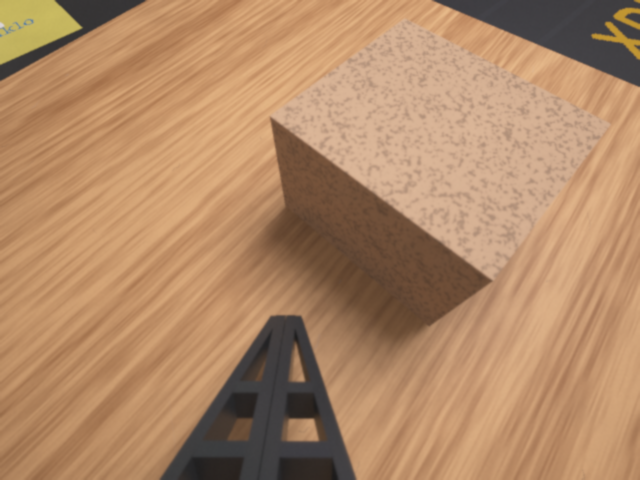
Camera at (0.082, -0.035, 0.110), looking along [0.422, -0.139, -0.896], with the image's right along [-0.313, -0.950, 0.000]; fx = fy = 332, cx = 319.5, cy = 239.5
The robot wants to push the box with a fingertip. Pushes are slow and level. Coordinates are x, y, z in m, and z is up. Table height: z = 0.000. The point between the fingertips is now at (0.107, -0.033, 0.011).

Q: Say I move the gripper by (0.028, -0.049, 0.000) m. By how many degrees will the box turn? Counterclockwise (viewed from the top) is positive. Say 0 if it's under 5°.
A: 0

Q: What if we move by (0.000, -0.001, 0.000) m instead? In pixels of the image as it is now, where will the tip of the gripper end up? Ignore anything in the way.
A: (290, 319)

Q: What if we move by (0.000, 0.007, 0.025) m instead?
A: (245, 305)

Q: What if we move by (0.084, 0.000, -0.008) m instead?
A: (234, 135)

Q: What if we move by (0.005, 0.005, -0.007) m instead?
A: (267, 315)
